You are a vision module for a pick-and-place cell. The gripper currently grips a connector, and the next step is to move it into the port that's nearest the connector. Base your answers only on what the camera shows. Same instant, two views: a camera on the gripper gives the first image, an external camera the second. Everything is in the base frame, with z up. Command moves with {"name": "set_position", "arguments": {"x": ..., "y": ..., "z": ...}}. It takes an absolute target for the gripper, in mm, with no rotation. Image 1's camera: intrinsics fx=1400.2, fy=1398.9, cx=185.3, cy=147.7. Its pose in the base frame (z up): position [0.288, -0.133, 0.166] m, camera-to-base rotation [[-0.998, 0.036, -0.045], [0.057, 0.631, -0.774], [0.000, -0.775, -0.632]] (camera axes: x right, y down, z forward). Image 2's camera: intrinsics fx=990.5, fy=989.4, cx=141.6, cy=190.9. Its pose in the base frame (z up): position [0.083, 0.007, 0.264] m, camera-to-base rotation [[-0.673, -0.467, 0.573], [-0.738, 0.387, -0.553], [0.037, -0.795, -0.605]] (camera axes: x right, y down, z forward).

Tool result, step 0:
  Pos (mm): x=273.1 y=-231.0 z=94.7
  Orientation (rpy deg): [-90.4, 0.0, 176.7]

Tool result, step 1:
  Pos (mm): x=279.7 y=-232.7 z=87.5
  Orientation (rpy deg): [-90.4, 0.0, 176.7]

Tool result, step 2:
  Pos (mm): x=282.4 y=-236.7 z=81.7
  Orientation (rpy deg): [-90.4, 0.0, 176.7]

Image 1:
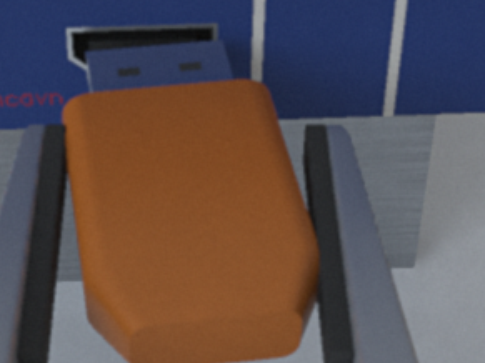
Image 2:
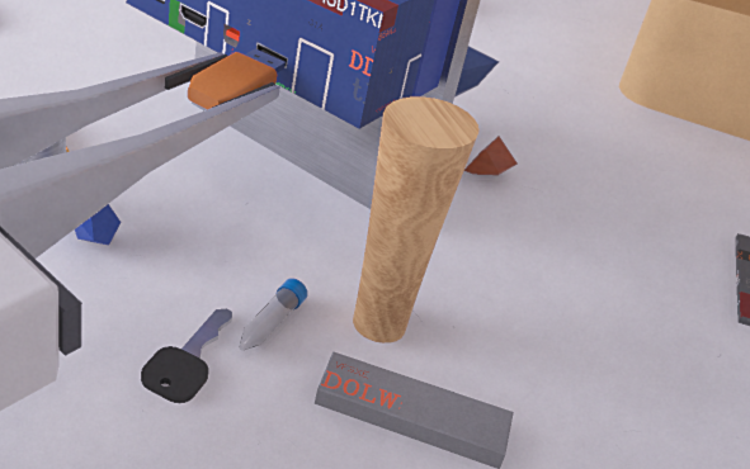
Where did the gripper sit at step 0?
x=273.1 y=-231.0 z=94.7
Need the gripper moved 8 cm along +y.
{"name": "set_position", "arguments": {"x": 282.4, "y": -156.7, "z": 81.7}}
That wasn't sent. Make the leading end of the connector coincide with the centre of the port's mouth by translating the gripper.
{"name": "set_position", "arguments": {"x": 283.5, "y": -238.8, "z": 81.8}}
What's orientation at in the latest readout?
[-90.4, 0.0, 176.7]
